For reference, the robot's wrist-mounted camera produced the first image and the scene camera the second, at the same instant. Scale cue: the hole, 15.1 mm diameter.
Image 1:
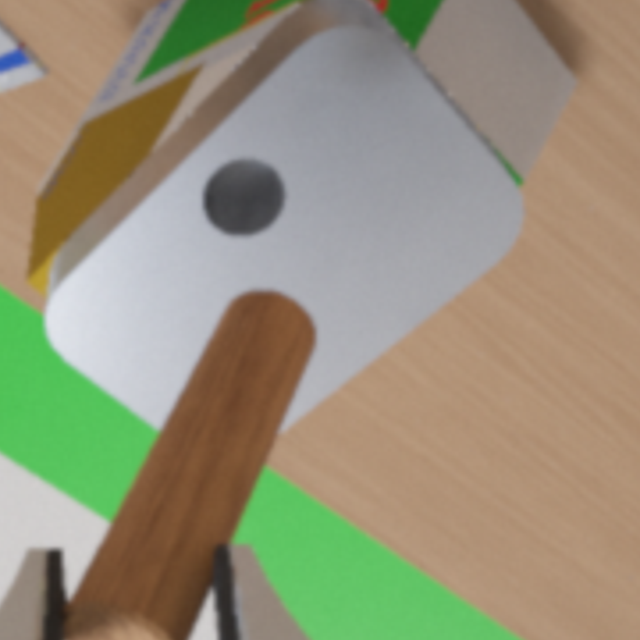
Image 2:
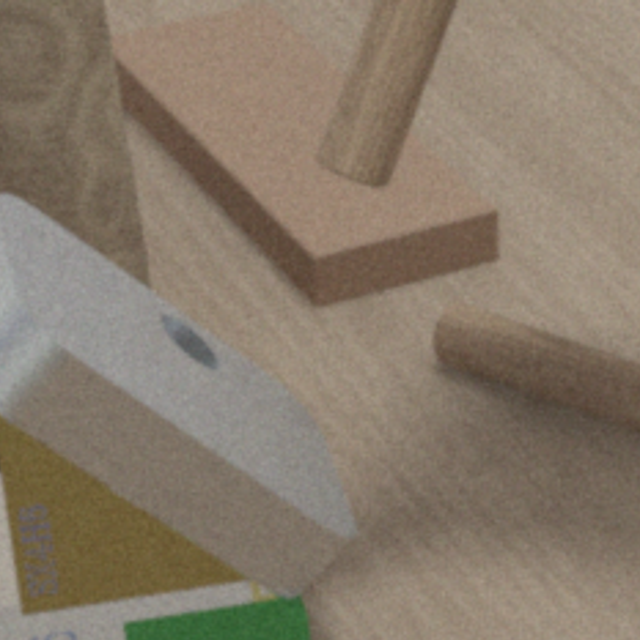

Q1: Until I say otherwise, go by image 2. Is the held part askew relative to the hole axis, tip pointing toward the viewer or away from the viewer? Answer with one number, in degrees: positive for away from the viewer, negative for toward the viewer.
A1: -2.1
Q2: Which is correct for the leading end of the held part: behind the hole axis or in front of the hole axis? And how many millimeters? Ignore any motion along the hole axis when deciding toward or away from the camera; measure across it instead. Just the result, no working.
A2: behind, 1 mm
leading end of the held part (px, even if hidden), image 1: (270, 328)
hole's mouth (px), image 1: (243, 198)
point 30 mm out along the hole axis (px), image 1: (259, 281)
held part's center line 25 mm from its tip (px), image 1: (218, 436)
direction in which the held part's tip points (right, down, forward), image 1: [0.35, -0.70, 0.62]
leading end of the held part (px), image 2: (351, 174)
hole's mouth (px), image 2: (190, 342)
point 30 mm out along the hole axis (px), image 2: (293, 233)
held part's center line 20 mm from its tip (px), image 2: (387, 76)
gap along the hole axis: 46 mm
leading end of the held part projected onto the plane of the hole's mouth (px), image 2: (192, 342)
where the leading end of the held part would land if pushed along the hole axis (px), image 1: (243, 193)
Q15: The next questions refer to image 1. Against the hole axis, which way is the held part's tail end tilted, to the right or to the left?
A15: left
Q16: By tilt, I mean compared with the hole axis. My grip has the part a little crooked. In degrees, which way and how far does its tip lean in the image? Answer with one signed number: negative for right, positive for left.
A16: -22.4°
